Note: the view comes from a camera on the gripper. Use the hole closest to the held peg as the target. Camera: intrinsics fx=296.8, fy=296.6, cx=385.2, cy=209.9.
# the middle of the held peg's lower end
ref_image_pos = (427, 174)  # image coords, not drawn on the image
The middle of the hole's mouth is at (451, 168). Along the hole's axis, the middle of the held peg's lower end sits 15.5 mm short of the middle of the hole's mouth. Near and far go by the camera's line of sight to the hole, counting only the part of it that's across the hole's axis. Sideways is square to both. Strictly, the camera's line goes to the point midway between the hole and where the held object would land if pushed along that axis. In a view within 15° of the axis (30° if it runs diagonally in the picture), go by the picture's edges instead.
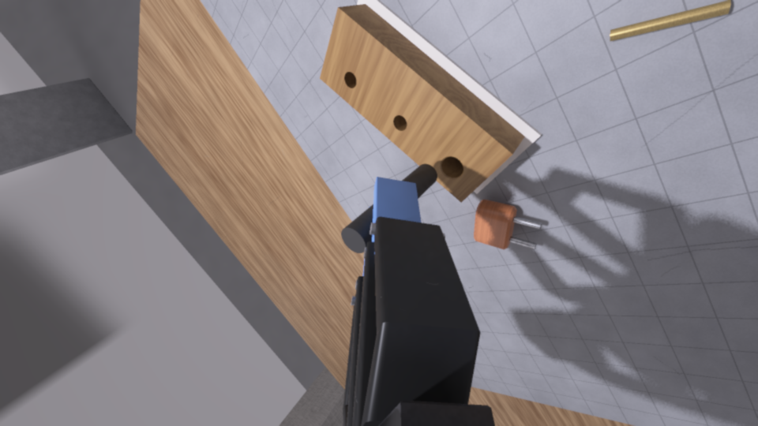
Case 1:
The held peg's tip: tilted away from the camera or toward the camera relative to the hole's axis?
away

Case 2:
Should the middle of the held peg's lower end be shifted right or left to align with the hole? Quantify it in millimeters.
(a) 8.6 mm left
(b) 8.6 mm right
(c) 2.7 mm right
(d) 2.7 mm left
b

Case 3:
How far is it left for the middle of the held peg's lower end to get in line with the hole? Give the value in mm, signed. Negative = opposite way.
-8.6

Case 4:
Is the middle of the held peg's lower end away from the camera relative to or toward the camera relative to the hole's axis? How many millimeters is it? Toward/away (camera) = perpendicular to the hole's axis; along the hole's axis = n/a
5.7 mm away

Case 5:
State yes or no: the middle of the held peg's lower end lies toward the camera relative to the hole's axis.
no

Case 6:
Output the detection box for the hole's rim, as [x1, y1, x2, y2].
[441, 157, 462, 178]

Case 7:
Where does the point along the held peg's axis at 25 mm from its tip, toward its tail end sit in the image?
(407, 191)

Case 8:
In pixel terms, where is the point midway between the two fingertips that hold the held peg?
(390, 200)

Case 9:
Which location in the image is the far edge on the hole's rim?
(444, 174)

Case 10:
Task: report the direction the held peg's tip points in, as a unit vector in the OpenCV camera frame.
[0.55, -0.49, 0.67]

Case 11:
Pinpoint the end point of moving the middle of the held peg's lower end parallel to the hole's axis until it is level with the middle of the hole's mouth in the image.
(437, 164)
